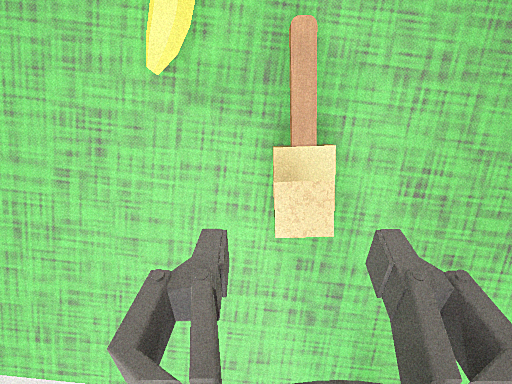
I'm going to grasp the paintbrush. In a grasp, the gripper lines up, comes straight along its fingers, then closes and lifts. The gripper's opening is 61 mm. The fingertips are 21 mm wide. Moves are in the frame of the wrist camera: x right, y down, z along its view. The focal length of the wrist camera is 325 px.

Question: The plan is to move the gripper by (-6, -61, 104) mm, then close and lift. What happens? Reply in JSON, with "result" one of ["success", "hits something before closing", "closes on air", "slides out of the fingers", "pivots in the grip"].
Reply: {"result": "hits something before closing"}

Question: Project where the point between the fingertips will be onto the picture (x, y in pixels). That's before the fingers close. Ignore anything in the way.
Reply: (273, 142)

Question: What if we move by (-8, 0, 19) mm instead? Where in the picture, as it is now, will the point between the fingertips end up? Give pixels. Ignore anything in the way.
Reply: (277, 239)

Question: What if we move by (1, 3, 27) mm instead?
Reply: (293, 243)
